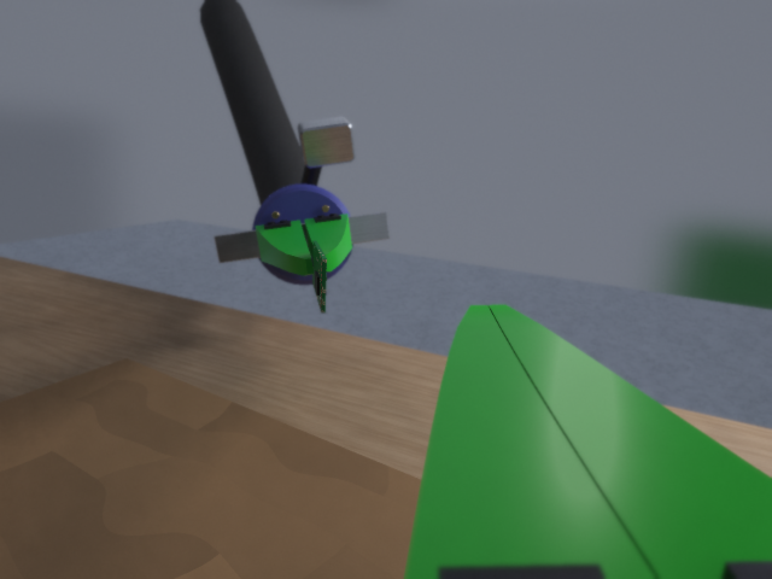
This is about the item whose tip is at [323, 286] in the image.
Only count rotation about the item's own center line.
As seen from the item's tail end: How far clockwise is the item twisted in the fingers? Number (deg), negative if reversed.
-10
